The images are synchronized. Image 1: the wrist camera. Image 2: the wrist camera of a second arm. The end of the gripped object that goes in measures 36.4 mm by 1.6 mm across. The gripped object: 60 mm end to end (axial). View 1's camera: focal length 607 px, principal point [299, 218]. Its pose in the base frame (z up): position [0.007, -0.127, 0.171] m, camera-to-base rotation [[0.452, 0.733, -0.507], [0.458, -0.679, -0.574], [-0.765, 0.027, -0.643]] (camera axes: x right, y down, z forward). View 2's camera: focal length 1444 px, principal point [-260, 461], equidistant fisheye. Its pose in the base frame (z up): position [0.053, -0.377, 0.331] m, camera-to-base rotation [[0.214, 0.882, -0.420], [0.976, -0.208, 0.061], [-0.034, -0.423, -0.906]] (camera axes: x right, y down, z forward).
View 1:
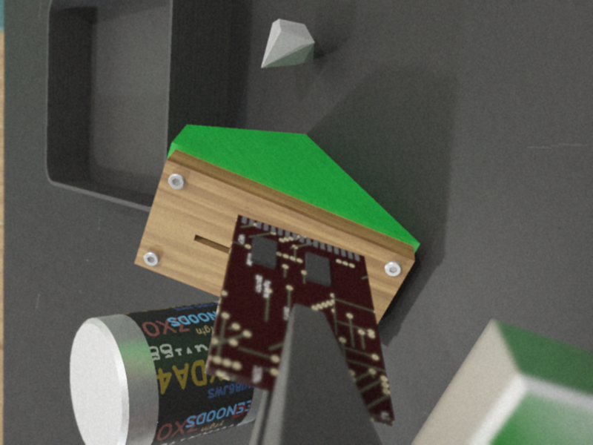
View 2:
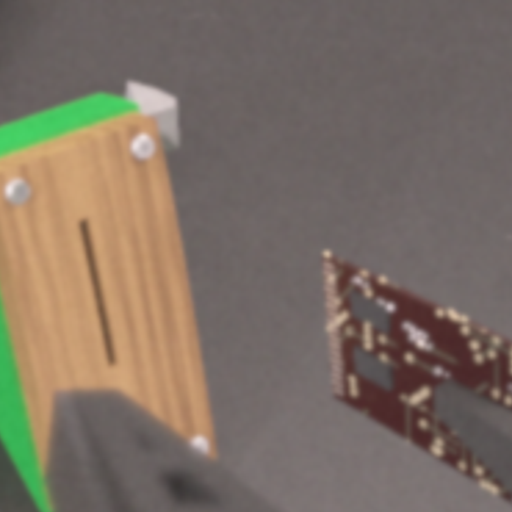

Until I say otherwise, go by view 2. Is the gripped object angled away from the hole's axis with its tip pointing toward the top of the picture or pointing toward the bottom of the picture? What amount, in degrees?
2° up
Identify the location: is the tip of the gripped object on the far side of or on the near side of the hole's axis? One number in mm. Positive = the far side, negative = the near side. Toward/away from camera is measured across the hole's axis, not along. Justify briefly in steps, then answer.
View 2: tip at [330, 326], hole at [99, 294]
View 1: tip at [301, 237], hole at [244, 257]
Let g be the gap along the axis, d the offset away from view 2's camera, and s the offset downward in view 2
s ≈ -15.6 mm
In view 2 it looks 50.2 mm out along the axis: 0.54 g + 0.84 d + 0.04 s = 50.2
In view 1 it looks -10.1 mm out along the axis: 0.55 g - 0.62 d + 0.56 s = -10.1
Solving: g = 38.1 mm, d = 36.0 mm
Final answer: 36.0
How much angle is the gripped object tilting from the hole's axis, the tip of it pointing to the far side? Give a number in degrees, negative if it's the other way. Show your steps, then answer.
If it were straight, the gripped object would be seen about 42° from end-on
It's seen about 48° from end-on
Its back end leans 48 - 42 = 6° to the far side, so its tip points to the near side
Final answer: -6
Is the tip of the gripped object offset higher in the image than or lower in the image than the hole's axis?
Higher
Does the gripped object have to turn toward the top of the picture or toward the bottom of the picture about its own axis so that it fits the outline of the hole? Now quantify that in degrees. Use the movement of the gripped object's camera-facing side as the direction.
1° up
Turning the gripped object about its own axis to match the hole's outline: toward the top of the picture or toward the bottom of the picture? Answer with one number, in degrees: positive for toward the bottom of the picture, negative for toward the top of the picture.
-1
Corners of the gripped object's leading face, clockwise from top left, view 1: [237, 213], [364, 255], [362, 260], [235, 218]
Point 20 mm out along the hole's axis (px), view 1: [232, 289]
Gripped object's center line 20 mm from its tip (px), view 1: [301, 277]
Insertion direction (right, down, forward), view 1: [0.11, -0.46, 0.88]
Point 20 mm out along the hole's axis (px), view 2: [142, 315]
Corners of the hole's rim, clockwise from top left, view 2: [78, 220], [88, 217], [118, 364], [108, 368]
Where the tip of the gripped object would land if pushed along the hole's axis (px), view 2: [236, 285]
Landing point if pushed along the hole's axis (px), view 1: [314, 180]
